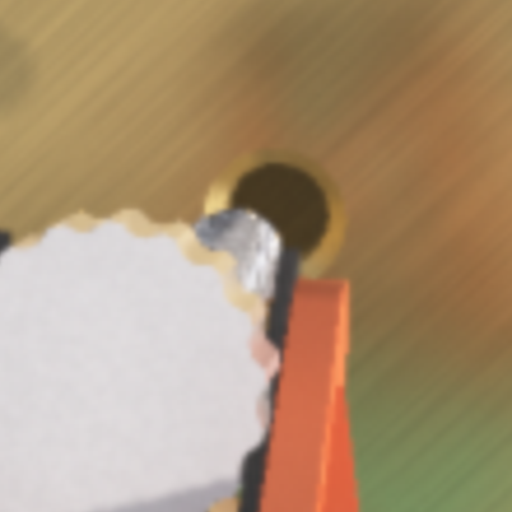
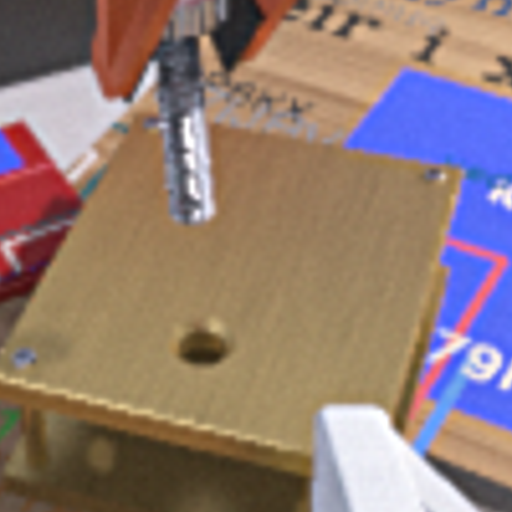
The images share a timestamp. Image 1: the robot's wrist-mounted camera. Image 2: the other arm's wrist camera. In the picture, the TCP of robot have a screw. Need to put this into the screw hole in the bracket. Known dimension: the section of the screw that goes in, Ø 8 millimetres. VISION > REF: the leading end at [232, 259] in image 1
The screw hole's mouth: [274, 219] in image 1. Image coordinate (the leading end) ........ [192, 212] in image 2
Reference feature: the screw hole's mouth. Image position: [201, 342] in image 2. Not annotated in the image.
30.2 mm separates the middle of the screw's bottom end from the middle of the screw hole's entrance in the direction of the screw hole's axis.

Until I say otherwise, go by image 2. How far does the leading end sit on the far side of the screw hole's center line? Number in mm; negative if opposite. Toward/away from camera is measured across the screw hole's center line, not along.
3
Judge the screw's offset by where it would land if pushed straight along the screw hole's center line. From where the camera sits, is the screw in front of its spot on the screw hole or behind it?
behind
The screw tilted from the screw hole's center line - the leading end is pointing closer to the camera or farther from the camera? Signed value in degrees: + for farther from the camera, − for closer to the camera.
-3
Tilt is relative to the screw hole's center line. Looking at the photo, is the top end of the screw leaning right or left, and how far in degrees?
Left, 3°
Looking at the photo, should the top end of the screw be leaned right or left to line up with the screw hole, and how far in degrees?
Right, 3°
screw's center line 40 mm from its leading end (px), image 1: [124, 366]
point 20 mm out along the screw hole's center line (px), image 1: [245, 273]
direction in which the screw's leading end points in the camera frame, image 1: [0.08, 0.05, 1.00]
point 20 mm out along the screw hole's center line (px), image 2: [200, 265]
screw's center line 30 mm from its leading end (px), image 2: [178, 70]
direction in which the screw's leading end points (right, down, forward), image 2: [0.09, 0.77, 0.63]
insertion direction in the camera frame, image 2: [0.04, 0.74, 0.67]
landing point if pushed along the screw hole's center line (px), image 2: [194, 329]
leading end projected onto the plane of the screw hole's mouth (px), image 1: [279, 179]
